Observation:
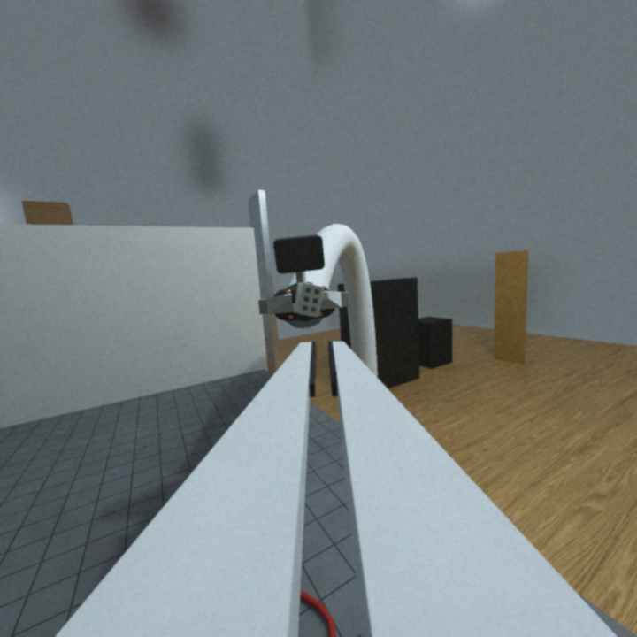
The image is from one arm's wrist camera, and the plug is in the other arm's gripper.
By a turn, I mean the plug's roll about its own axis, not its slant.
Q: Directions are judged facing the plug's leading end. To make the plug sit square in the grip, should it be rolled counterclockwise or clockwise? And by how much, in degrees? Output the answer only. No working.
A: counterclockwise, 16 degrees
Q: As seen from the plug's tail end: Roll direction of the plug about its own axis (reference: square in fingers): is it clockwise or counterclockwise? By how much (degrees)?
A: counterclockwise, 16 degrees
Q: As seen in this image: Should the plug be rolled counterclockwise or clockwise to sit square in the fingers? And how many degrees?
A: counterclockwise, 16 degrees
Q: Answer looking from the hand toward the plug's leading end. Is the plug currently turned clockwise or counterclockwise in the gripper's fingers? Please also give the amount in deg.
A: counterclockwise, 16 degrees
